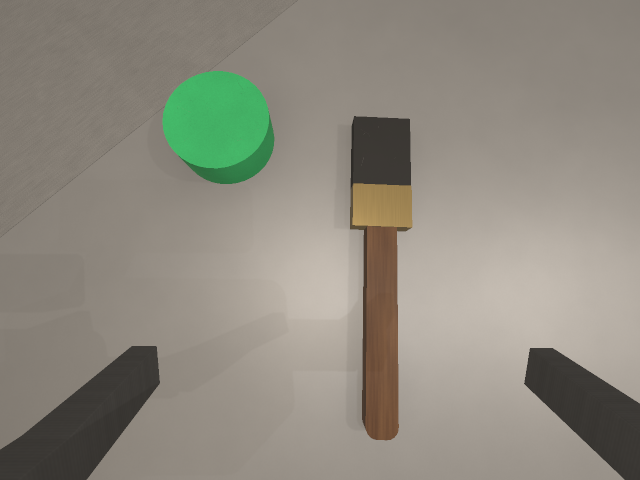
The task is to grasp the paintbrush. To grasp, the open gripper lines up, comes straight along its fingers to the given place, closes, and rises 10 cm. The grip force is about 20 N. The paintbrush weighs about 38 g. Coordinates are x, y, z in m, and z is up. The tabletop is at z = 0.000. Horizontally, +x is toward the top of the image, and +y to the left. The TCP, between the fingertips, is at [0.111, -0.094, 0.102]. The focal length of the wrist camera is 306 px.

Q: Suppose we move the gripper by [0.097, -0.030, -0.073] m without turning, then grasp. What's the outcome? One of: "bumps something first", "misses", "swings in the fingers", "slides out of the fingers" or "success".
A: misses

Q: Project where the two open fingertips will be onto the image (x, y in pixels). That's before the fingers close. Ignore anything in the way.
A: [291, 151] and [470, 156]

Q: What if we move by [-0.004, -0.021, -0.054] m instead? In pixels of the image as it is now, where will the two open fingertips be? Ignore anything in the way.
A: [264, 345] and [490, 346]

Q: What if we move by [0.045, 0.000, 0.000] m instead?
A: [171, 203] and [510, 209]

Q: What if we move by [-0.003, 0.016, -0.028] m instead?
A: [149, 354] and [430, 355]

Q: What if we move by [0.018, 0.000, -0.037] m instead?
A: [207, 294] and [459, 297]

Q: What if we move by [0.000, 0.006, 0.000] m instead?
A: [137, 365] and [507, 366]
